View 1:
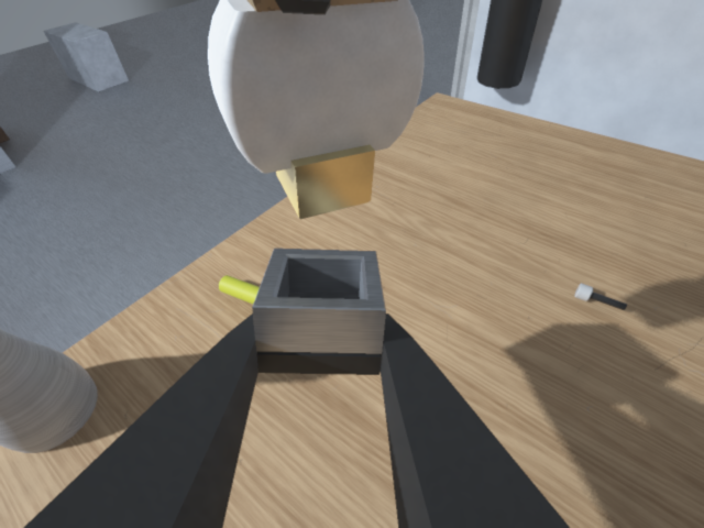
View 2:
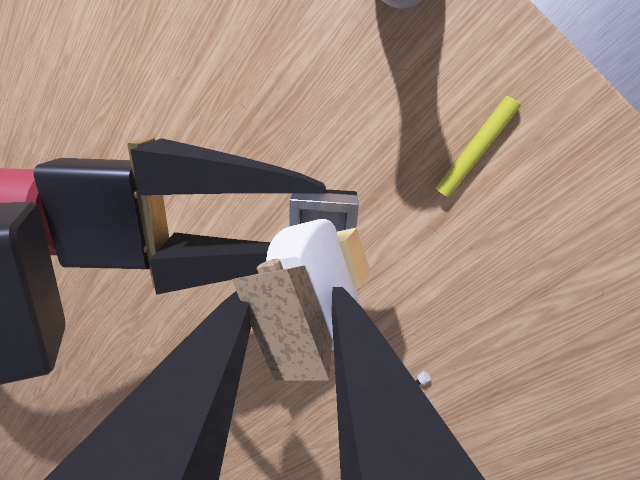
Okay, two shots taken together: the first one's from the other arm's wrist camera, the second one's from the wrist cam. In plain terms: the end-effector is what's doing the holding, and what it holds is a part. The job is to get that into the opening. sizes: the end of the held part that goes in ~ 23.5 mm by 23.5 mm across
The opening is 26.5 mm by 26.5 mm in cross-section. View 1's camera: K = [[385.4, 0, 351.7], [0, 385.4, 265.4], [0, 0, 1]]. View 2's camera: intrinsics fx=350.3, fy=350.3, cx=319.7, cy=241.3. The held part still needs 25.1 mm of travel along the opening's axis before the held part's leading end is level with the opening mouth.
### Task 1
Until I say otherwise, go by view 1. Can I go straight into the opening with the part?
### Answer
Not yet. Tilt the part's rear end 19 degrees to the far side, pivoting on its tip. Turn it 23 degrees clockwise, as seen from its rear end. Move the part 11.4 mm to the near side. Then slide it straight in.

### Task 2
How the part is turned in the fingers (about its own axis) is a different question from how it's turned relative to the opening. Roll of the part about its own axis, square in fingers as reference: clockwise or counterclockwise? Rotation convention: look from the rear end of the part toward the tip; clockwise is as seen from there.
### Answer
counterclockwise
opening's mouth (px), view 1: (322, 274)
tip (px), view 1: (322, 190)
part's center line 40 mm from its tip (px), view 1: (319, 58)
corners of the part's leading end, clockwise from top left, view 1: (279, 178), (341, 165), (368, 202), (300, 219)
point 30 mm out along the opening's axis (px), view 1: (323, 185)
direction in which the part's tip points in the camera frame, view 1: [-0.04, 0.68, 0.74]
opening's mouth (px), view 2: (322, 233)
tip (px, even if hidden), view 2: (342, 252)
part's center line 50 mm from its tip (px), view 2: (302, 302)
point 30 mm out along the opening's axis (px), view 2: (320, 257)
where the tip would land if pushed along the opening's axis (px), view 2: (342, 233)
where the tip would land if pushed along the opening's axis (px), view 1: (322, 258)

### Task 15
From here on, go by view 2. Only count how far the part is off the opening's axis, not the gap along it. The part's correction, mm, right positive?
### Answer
-11.4 mm

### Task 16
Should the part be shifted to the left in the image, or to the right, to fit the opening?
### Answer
It should be shifted to the left.
